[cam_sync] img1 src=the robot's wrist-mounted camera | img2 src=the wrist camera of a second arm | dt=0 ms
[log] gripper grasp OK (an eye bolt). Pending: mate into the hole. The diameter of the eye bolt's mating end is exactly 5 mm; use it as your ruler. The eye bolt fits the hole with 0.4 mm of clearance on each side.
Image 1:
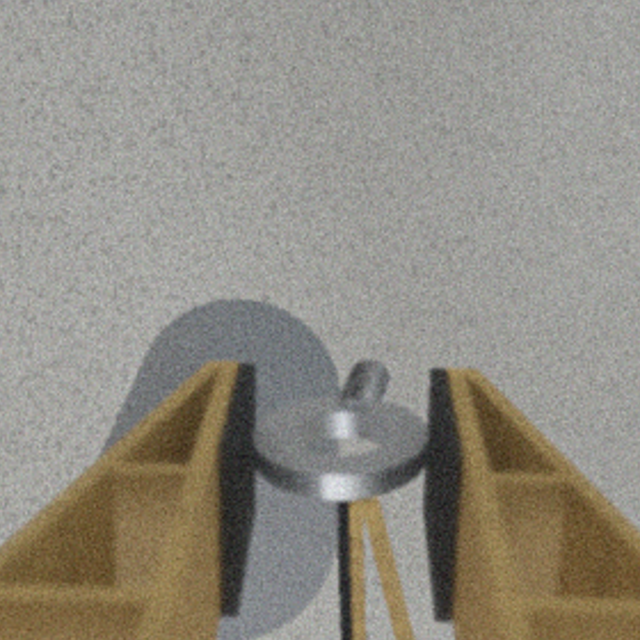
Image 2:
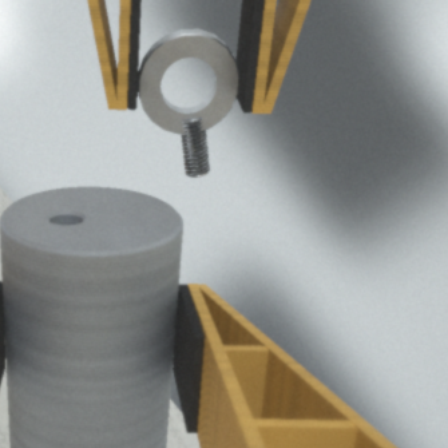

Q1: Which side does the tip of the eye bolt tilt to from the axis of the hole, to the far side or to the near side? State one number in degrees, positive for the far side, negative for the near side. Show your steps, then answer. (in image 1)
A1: If it were straight, the eye bolt would be seen about 19° from end-on
It's seen about 27° from end-on
Its tail end leans 27 - 19 = 8° to the far side, so its tip points to the near side
Answer: -8
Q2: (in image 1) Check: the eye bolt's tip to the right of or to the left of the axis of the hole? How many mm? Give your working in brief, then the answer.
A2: Tip at [370, 377], hole at [173, 545]
Gap along the axis ≈ 1.3 mm
Pushed straight in, it lands at [370, 373]
Its miss has a component of 168.8 px right
Scale that way ≈ 8.36 px/mm
Offset = 168.8 / 8.36 = 20.2 mm
Answer: 20.2 mm right
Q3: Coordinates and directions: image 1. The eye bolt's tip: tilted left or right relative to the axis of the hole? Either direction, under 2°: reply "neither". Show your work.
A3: Tip at [370, 377]
20 mm back along its center line: [336, 457]
If it were straight, that would be at [372, 440]
The difference has a component of 32.7 px left
At about 9.73 px/mm, that's 32.7 / 9.73 = 3.4 mm
Its tail end leans asin(3.4 / 20) = 10° that way, so its tip points right
Answer: Right
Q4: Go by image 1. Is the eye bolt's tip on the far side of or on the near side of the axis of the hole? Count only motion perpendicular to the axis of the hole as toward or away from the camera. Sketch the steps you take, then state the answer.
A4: Image 1: tip at [370, 377], hole at [173, 545]
Image 2: tip at [197, 172], hole at [66, 217]
Let g be the gap along the axis, d the offset away from image 1's camera, and s the offset to the right in image 1
s ≈ 20.2 mm
In image 1 it looks -24.7 mm out along the axis: 0.45 g + 0.88 d - 0.12 s = -24.7
In image 2 it looks 8.7 mm out along the axis: 0.93 g - 0.35 d - 0.08 s = 8.7
Solving: g = 1.3 mm, d = -26.0 mm
Answer: Near side
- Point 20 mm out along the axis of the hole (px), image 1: [150, 625]
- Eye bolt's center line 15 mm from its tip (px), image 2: [189, 96]
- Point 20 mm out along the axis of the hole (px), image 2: [65, 98]
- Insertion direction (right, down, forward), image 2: [-0.01, 0.87, 0.50]
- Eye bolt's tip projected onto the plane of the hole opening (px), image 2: [197, 179]
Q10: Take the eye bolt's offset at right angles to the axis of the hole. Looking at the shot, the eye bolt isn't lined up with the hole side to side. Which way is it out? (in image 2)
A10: Right
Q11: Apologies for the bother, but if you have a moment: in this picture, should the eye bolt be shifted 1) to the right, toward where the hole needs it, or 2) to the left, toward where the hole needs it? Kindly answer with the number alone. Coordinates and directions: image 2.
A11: 2
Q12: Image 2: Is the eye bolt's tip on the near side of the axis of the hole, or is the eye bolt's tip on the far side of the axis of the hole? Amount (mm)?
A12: 23.0 mm to the far side
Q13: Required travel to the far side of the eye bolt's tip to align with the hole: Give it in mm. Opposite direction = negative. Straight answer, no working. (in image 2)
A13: -23.0
